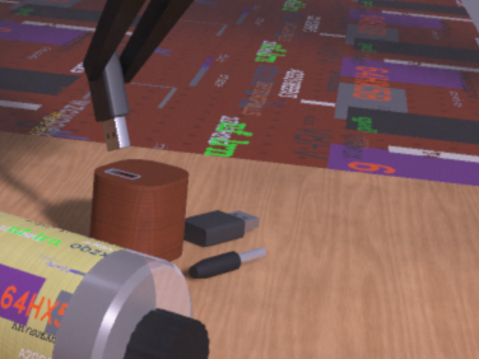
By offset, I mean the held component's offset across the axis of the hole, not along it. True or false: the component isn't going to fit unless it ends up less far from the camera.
False
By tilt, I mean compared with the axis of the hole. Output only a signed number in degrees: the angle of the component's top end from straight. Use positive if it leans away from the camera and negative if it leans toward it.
16
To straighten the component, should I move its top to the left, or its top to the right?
Top to the right
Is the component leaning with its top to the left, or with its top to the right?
Top to the left
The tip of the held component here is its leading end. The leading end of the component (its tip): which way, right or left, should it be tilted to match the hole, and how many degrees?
Left, 15°
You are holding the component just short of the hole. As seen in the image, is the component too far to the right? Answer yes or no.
No
